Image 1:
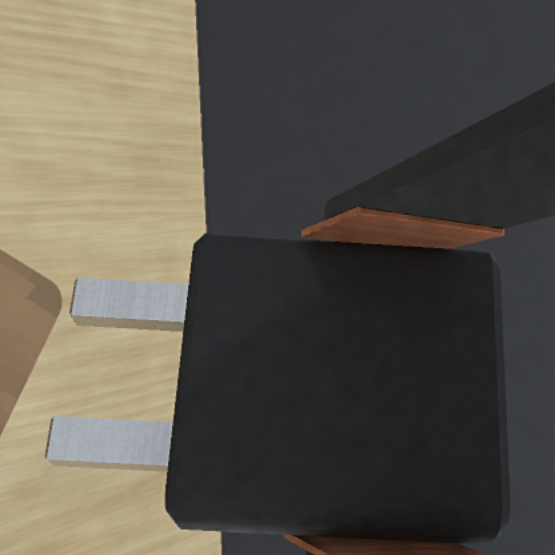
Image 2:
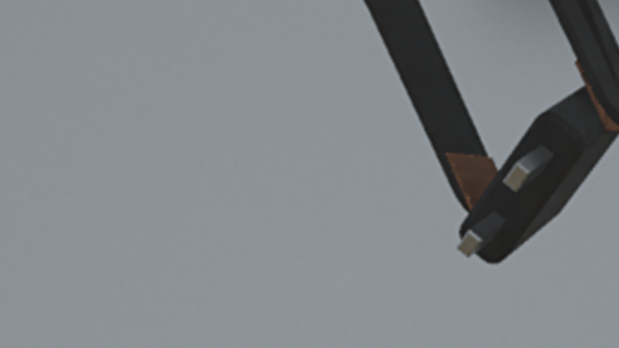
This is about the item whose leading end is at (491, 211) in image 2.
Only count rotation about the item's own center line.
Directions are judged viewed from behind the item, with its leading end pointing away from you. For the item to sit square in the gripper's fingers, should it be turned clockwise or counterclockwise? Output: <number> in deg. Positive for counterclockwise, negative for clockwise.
19
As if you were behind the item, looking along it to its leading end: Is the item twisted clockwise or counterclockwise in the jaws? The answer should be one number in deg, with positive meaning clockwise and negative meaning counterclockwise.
19
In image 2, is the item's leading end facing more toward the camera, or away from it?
Toward
